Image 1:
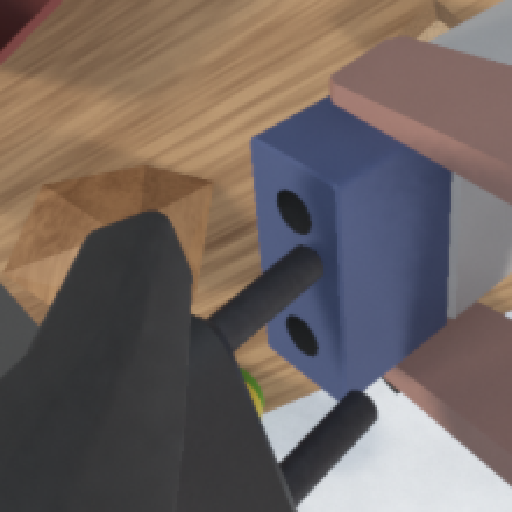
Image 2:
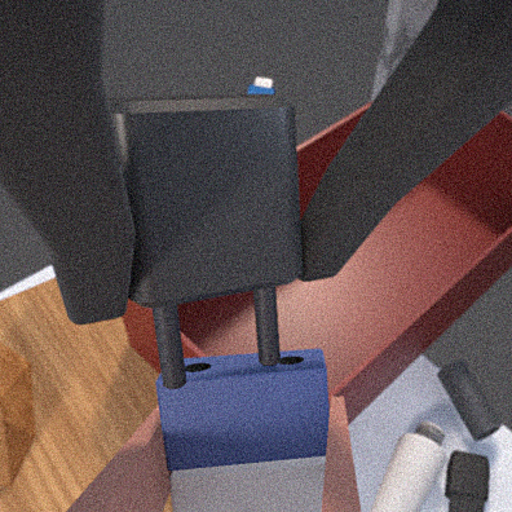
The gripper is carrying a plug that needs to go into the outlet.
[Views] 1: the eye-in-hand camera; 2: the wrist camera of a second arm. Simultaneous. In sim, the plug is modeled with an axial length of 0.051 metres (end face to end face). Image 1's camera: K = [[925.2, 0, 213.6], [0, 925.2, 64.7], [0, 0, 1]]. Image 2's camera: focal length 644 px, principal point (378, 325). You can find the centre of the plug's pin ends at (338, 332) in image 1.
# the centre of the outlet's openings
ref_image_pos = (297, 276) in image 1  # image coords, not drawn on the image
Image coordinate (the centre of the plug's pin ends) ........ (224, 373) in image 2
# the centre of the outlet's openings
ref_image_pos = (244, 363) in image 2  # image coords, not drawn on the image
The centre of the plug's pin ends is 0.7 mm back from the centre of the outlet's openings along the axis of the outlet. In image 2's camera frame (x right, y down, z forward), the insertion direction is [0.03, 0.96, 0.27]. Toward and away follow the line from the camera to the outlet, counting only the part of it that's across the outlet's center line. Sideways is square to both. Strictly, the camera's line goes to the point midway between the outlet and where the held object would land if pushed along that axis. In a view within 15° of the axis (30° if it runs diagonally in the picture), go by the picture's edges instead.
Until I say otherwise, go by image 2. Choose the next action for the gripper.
Swing the plug's back end 7.2° away from the viewer, pivoting on its leading end. Twist it 22.4° clockwise, as seen from its back end. Move the plug 4.1 mm to the right and 6.8 mm away from the viewer. Then guide it straight in.

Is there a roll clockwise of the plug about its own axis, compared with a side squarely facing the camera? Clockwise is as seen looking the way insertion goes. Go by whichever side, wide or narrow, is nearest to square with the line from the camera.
No
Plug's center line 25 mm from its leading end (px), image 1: (183, 478)
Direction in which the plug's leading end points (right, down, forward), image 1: [0.69, -0.39, 0.61]
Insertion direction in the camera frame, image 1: [0.77, -0.37, 0.52]
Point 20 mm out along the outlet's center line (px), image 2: (235, 268)
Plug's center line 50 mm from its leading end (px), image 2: (196, 103)
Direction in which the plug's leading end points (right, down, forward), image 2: [0.00, 0.92, 0.38]
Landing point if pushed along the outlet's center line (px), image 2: (224, 376)
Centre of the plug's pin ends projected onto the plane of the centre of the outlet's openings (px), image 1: (342, 329)

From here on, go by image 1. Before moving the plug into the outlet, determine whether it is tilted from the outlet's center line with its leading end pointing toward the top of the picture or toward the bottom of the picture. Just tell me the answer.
Up

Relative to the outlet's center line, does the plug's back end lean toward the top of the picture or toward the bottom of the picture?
Down

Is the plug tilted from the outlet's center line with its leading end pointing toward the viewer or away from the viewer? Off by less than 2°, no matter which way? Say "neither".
Away
